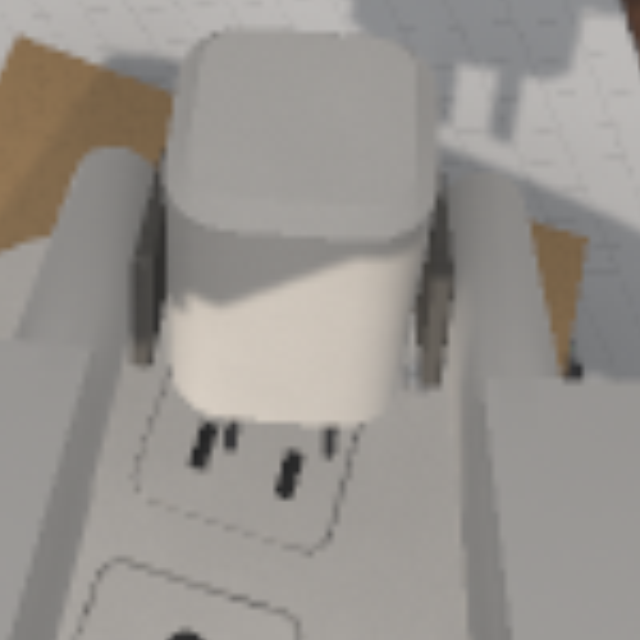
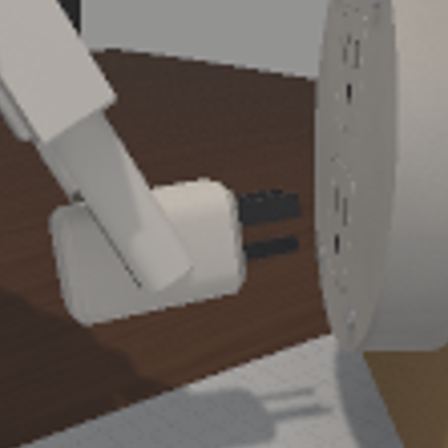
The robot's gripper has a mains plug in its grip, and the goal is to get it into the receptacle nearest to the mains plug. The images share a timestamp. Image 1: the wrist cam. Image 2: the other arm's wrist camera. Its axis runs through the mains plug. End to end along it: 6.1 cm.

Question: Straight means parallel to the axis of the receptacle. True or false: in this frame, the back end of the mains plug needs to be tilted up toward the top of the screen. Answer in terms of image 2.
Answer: True
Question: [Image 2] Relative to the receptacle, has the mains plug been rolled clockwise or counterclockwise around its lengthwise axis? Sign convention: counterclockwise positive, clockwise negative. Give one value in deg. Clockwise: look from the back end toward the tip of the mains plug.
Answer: 10.1
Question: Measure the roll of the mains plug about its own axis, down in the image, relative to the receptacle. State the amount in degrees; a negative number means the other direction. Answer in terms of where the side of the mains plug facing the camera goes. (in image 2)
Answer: -10.1
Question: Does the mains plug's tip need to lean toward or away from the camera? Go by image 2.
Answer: It needs to lean toward the camera.
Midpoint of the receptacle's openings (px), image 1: (256, 428)
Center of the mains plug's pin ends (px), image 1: (283, 403)
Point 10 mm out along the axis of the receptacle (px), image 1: (273, 406)
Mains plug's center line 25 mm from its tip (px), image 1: (291, 304)
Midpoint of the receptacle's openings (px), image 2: (338, 222)
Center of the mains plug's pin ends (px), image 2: (293, 221)
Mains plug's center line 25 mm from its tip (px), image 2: (201, 238)
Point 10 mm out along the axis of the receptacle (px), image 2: (301, 222)
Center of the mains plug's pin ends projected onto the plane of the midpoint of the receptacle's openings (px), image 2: (338, 221)
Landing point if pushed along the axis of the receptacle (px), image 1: (263, 430)
